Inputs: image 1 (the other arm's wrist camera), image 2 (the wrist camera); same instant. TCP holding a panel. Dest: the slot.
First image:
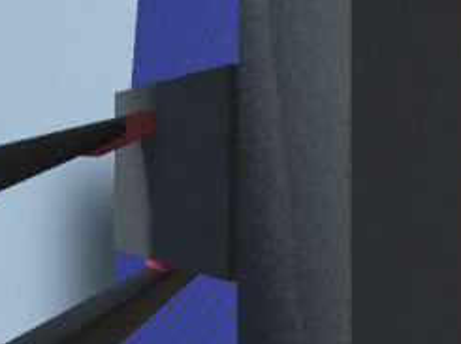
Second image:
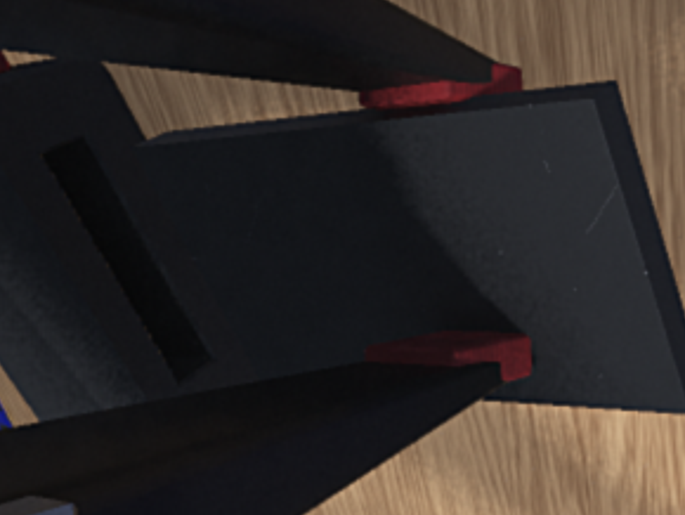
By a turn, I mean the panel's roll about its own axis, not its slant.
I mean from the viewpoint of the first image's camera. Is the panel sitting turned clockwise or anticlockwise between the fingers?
clockwise
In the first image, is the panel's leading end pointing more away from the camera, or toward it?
toward
